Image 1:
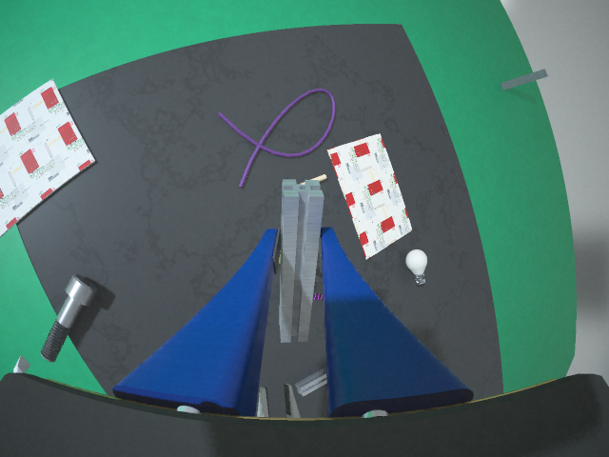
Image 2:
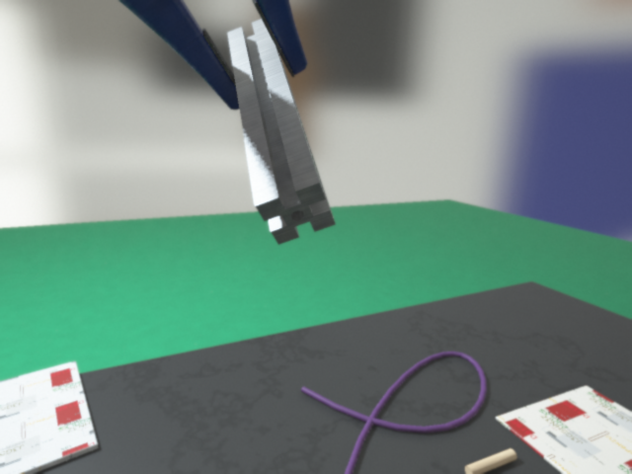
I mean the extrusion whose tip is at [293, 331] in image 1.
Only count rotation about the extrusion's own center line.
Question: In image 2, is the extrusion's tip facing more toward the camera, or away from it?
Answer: Toward
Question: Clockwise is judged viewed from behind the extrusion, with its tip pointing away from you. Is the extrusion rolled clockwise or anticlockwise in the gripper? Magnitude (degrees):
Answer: Anticlockwise, 7°
